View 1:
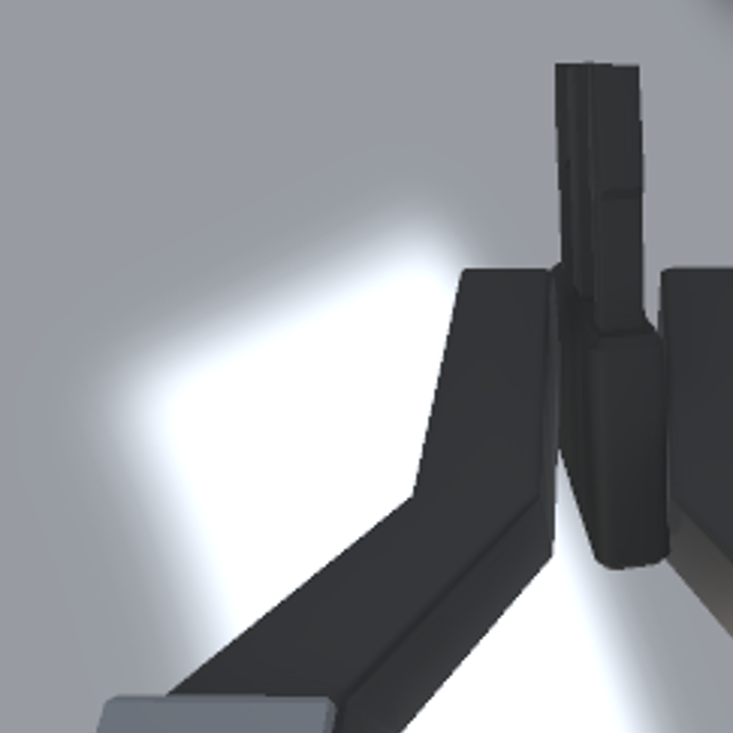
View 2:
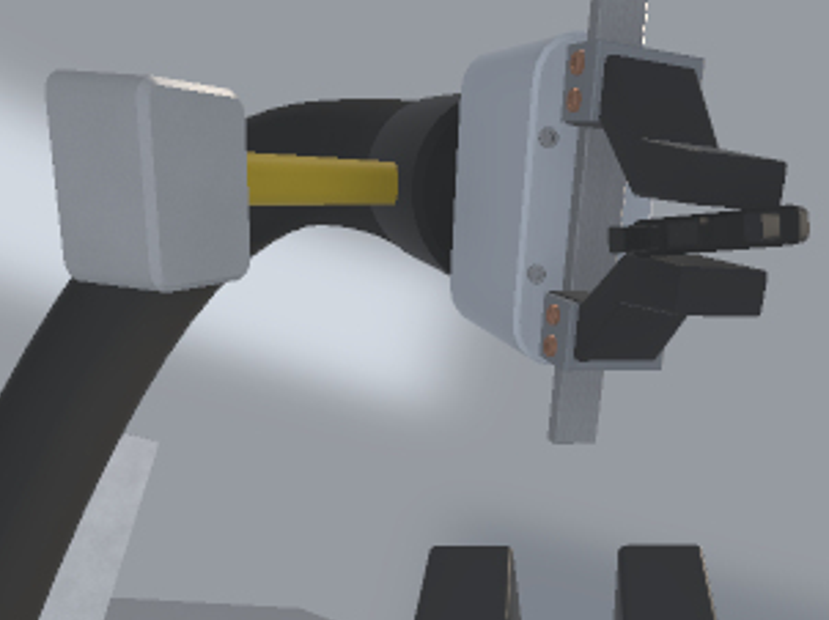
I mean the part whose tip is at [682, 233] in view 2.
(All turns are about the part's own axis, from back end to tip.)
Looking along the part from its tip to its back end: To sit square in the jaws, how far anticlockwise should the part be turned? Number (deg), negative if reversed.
-12
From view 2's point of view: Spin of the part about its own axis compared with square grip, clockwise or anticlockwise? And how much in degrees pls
12° anticlockwise
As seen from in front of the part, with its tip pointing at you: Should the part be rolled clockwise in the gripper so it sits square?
Yes
